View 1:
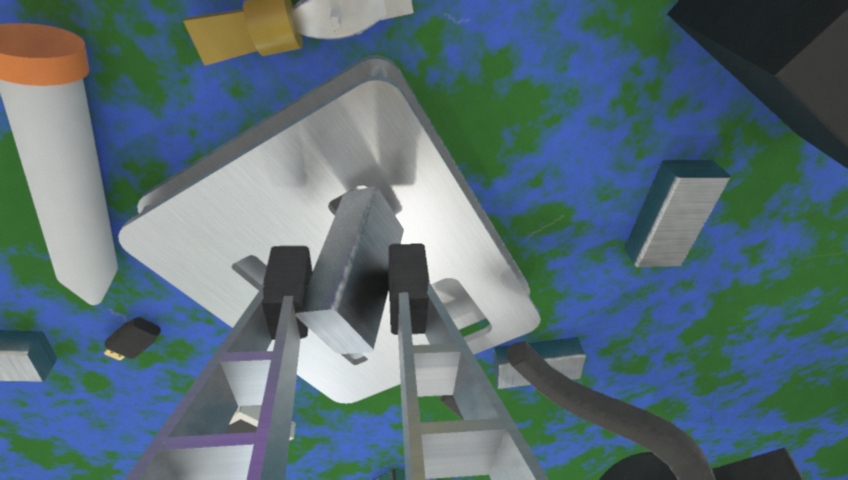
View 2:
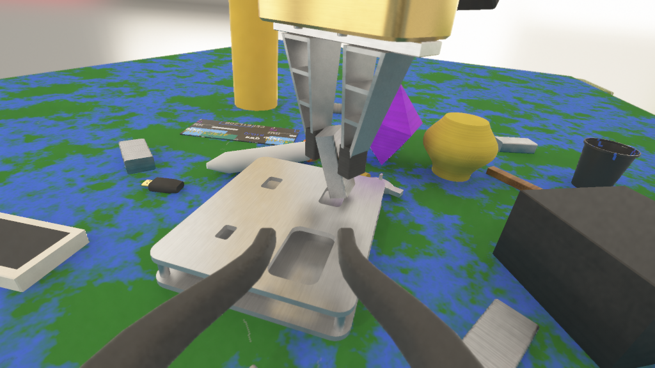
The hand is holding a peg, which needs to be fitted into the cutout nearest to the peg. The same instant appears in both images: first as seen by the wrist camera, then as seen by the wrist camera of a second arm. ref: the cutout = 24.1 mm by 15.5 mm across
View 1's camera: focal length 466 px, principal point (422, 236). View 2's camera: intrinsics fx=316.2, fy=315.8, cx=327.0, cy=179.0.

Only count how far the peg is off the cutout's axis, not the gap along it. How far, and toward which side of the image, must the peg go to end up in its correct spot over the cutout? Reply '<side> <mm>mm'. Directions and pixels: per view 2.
left 6.1mm
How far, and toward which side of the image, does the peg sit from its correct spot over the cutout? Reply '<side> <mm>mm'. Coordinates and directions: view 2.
right 6.1mm
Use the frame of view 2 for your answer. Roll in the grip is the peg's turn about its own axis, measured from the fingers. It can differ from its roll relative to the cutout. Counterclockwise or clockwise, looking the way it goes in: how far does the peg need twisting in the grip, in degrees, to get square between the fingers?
clockwise, 27.8 degrees
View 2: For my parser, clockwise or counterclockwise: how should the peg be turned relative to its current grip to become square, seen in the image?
clockwise
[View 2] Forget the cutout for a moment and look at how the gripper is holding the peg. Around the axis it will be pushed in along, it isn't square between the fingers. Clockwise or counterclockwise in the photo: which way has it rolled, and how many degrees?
counterclockwise, 27.8 degrees
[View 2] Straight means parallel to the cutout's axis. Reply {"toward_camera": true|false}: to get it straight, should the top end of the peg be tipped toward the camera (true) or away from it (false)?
{"toward_camera": true}
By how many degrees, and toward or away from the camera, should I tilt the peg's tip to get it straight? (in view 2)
2.5 degrees, away from the camera.
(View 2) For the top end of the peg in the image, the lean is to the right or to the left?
left
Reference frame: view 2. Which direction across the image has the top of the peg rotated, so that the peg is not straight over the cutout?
Left
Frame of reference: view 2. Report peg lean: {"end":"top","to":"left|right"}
{"end":"top","to":"left"}
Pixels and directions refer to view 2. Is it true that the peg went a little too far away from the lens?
Yes
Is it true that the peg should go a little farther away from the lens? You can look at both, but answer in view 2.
No
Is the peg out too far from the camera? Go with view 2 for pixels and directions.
Yes
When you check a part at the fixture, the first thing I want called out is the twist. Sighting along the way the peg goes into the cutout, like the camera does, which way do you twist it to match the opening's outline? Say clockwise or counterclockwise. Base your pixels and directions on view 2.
counterclockwise
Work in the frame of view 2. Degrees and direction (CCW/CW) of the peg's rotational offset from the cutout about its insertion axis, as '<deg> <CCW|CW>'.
5.4 CW
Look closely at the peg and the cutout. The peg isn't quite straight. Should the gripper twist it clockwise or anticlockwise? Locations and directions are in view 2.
anticlockwise
